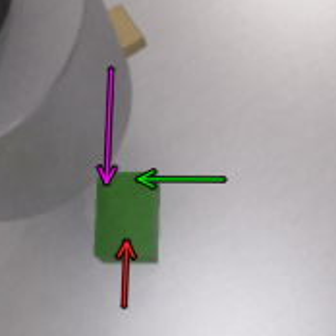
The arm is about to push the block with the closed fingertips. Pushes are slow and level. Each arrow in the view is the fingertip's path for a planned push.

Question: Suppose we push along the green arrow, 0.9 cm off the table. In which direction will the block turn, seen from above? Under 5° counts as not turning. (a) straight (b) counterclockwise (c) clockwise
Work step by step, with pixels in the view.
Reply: The push goes from (223, 179) to (138, 179).
In the view, it goes mostly left.
The center of mass is at (128, 218).
The push's line passes above the center of mass.
Pushing left, above the center of mass, turns it counterclockwise.
Answer: b
